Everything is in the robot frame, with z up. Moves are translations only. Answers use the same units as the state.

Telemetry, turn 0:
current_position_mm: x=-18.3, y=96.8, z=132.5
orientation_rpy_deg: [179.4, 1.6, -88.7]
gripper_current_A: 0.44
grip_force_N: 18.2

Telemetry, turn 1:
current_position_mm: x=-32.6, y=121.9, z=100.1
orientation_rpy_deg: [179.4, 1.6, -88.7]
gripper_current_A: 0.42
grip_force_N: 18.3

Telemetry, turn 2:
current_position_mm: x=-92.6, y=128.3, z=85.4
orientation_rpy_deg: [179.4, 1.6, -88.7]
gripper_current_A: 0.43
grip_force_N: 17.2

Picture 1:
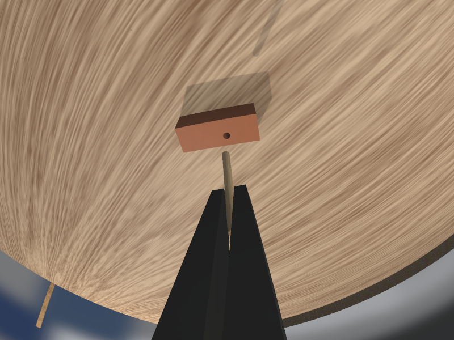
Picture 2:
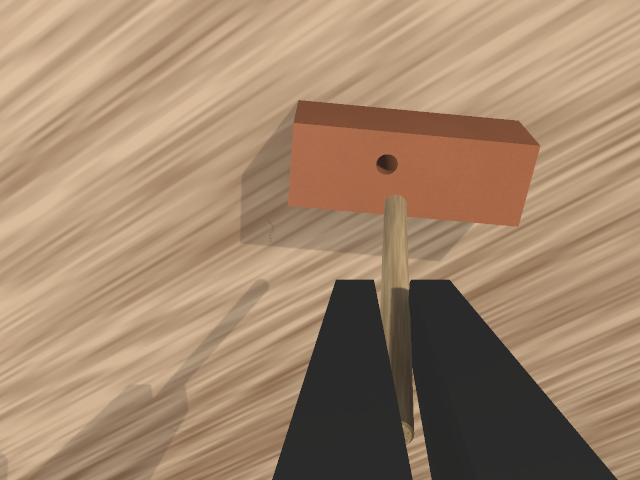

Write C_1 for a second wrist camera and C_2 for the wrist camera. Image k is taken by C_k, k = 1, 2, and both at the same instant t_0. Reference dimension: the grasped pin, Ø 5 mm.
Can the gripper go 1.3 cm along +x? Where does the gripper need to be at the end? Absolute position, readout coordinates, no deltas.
x=-79.6, y=128.3, z=85.4
